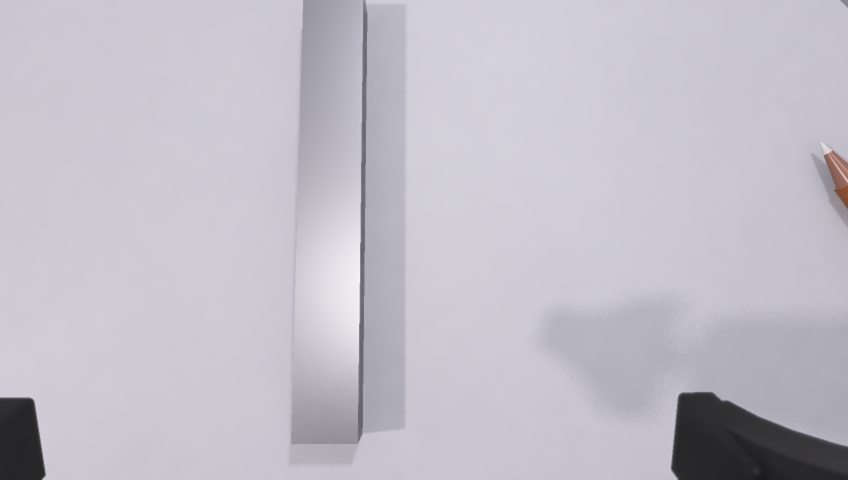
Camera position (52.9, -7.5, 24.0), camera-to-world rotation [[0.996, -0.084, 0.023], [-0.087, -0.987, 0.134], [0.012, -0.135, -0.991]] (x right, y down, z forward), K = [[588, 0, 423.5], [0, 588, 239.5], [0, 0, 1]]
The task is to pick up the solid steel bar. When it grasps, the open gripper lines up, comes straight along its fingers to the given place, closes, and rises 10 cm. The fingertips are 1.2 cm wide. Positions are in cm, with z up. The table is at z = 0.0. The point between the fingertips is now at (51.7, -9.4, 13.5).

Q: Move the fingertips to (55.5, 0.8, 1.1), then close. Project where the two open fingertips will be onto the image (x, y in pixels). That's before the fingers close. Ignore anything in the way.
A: (330, 110) and (598, 109)

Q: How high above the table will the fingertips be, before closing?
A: 1.1 cm

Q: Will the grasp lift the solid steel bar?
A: No

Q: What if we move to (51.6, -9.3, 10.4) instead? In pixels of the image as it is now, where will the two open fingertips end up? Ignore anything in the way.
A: (122, 406) and (606, 403)

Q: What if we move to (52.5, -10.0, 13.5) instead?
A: (89, 472) and (724, 466)

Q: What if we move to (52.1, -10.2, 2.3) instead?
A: (250, 398) and (552, 396)

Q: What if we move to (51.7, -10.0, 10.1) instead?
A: (136, 434) and (613, 430)

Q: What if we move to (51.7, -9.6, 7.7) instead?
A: (178, 404) and (581, 401)

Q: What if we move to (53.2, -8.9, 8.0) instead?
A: (227, 372) and (635, 369)
